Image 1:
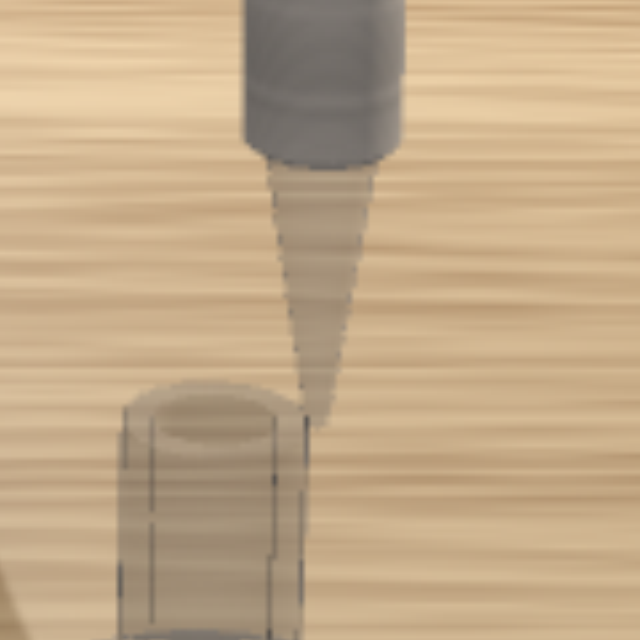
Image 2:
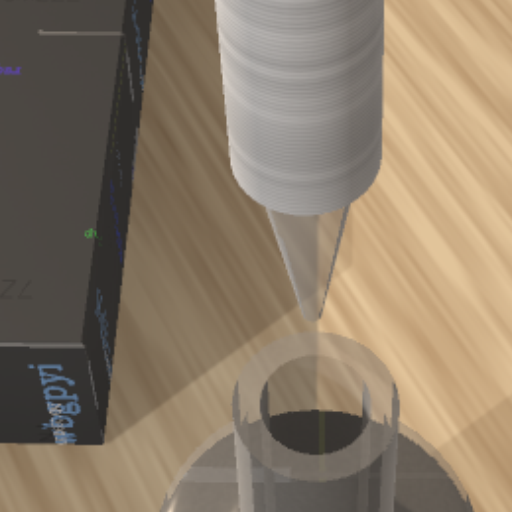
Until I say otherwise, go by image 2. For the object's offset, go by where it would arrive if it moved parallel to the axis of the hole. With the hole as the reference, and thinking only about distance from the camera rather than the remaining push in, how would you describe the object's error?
Further from the camera than the target
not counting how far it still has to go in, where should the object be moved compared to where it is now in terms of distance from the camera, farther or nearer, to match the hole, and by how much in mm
nearer, 11 mm
